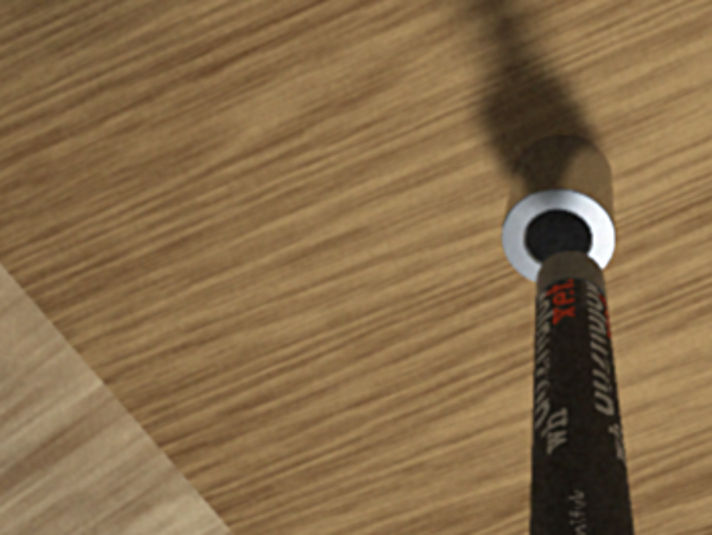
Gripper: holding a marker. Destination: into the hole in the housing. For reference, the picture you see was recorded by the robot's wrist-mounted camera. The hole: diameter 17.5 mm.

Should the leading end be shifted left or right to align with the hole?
Left
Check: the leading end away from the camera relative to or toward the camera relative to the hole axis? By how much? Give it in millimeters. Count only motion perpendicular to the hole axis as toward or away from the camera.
Toward, 2.9 mm
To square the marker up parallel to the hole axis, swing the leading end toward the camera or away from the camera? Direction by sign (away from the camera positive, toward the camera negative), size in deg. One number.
-2
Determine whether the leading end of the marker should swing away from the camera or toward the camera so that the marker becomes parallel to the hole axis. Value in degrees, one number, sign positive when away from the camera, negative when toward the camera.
-2
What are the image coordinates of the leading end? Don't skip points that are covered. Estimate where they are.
(570, 279)
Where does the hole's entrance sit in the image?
(558, 239)
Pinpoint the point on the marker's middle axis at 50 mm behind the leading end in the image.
(576, 425)
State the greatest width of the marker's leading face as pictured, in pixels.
60 px
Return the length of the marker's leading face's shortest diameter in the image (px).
52 px
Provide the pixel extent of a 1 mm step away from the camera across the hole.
3.3
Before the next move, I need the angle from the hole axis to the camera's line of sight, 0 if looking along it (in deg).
31 deg
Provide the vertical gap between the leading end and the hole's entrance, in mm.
22.4 mm
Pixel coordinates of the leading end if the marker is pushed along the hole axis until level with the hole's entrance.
(572, 230)
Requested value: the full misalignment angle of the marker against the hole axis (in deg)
4 deg
